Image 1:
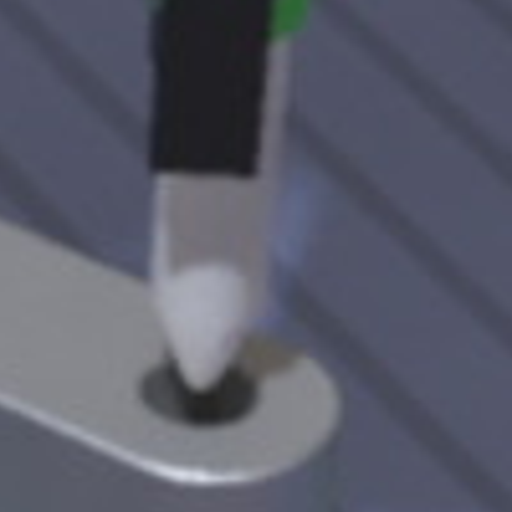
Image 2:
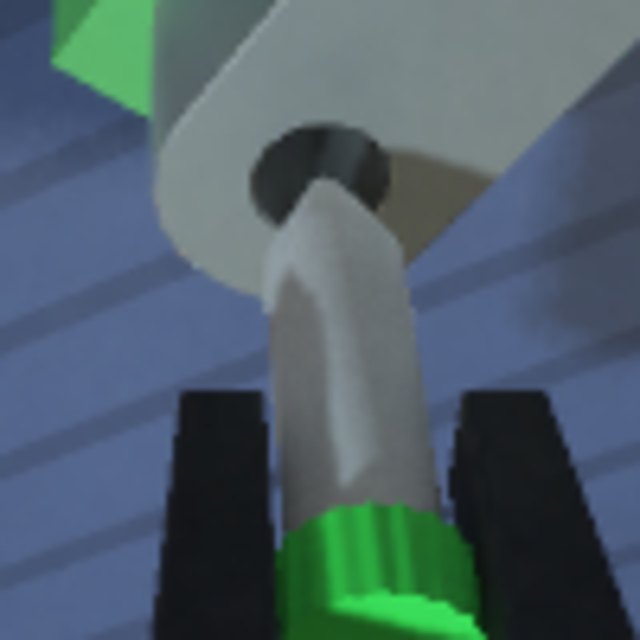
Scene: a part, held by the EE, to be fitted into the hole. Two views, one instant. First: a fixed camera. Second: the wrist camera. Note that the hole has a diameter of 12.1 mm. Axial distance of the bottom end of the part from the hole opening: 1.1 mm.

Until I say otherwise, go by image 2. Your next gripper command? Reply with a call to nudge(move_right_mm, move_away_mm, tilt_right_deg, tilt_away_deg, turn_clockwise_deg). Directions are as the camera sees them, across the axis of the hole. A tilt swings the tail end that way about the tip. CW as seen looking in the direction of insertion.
nudge(-0.2, 0.0, 0, 0, 0)
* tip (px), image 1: [200, 380]
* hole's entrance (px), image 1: [199, 390]
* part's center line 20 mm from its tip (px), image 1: [214, 215]
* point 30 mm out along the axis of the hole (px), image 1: [220, 140]
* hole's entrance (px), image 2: [322, 183]
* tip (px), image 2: [324, 190]
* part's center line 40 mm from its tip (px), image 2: [364, 531]
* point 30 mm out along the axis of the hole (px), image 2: [349, 422]
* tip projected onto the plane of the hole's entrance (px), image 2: [323, 183]
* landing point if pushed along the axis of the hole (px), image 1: [199, 389]
